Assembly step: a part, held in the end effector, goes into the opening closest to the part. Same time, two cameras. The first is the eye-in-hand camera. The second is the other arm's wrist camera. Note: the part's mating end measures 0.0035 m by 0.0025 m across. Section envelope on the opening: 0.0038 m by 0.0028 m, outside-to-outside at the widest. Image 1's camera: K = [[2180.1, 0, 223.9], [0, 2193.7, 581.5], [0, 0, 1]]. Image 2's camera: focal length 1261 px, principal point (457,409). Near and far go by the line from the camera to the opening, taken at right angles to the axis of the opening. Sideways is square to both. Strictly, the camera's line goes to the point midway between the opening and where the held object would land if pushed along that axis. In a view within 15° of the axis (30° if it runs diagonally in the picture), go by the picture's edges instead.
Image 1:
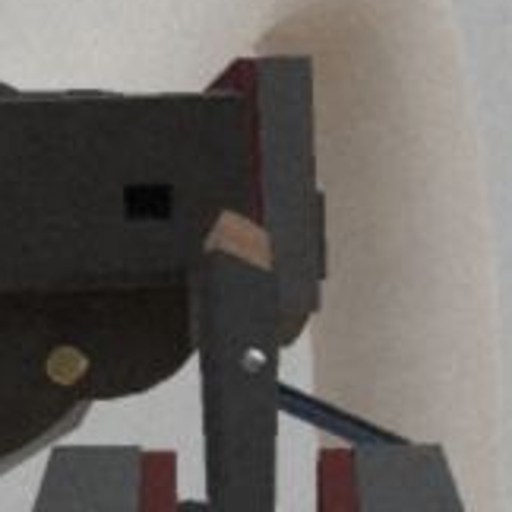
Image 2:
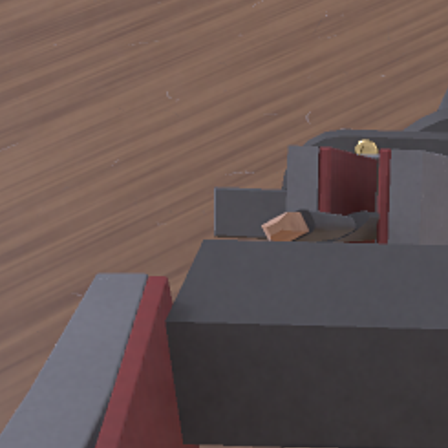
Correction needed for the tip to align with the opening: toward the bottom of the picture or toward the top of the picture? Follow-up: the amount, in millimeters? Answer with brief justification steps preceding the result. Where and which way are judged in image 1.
Tip at (237,222), opening at (148,203)
Gap along the axis ≈ 19.3 mm
Pushed straight in, it lands at (212,203)
Its miss has a component of 0.7 px toward the bottom of the picture
Scale that way ≈ 13.07 px/mm
Offset = 0.7 / 13.07 = 0.1 mm
So: 0.1 mm up
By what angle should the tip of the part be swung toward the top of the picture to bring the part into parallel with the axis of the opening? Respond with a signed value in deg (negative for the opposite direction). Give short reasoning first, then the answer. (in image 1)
Tip at (237,222)
30 mm back along its center line: (240,480)
If it were straight, that would be at (289,261)
The difference has a component of 226.3 px toward the bottom of the picture
At about 17.41 px/mm, that's 226.3 / 17.41 = 13.0 mm
Its back end leans asin(13.0 / 30) = 26° that way, so its tip points toward the top of the picture
So: -26
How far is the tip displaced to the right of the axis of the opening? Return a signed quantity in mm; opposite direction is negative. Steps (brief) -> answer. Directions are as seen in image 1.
Tip at (237,222), opening at (148,203)
Gap along the axis ≈ 19.3 mm
Pushed straight in, it lands at (212,203)
Its miss has a component of 64.1 px to the right
Scale that way ≈ 12.8 px/mm
Offset = 64.1 / 12.8 = 5.0 mm
So: 5.0
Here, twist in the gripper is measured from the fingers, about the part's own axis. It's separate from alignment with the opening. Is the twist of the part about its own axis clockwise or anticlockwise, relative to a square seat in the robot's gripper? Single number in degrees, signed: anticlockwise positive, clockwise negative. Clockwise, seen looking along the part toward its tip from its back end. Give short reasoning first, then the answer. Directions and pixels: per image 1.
Across its tip, its midline runs from (227,217) to (246,226)
Square in the fingers, that would run from (226,222) to (247,222)
So it's rolled about 29° clockwise
So: -29
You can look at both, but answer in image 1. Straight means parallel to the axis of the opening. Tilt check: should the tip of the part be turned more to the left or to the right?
left
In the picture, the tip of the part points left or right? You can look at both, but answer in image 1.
right
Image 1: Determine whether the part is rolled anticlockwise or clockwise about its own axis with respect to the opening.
Clockwise
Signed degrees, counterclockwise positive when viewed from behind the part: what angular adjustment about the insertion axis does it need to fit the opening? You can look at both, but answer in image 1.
+29
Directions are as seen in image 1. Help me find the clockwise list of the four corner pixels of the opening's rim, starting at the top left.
(123,186), (172,184), (173,220), (124,222)
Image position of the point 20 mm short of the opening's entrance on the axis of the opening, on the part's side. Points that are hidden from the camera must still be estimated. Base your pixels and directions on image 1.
(165,222)
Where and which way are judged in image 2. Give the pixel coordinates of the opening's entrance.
(292,312)
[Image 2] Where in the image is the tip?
(274,228)
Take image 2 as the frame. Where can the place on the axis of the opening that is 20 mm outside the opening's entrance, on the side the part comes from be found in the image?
(319,225)
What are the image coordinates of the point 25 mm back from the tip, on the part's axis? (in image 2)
(326,227)
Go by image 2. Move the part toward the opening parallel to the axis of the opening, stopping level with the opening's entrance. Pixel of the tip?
(242,313)
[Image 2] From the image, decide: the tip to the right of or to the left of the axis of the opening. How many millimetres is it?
4.6 mm left
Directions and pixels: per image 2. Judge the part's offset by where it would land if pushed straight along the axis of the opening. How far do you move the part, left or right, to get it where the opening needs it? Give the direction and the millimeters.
4.6 mm right
